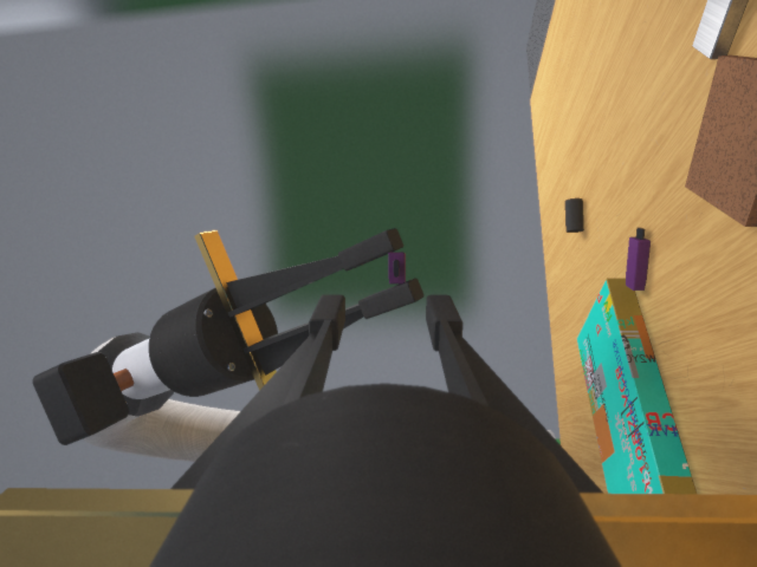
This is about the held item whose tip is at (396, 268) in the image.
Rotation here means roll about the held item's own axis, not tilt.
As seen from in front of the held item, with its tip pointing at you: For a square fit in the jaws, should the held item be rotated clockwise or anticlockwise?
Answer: anticlockwise
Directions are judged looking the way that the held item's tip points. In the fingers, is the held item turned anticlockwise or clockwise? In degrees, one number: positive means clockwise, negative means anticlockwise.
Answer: -21
